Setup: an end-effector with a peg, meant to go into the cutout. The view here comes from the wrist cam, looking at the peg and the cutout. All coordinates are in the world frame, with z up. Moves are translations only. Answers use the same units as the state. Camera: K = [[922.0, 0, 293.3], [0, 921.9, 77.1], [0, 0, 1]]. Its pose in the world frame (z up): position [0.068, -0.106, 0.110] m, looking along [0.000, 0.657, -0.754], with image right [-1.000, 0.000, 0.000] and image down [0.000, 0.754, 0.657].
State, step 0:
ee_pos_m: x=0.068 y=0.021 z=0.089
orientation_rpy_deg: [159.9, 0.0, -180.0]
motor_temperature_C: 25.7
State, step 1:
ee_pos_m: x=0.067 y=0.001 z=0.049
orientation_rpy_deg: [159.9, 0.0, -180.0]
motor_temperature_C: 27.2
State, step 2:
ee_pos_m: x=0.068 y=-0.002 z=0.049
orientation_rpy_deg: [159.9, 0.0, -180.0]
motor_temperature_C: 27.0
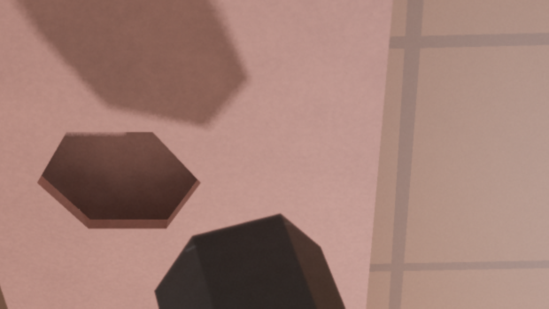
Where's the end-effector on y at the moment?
-0.002 m
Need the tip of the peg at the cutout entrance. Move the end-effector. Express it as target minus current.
x=0.020 y=0.004 z=-0.019
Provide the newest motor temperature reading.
27.0 C
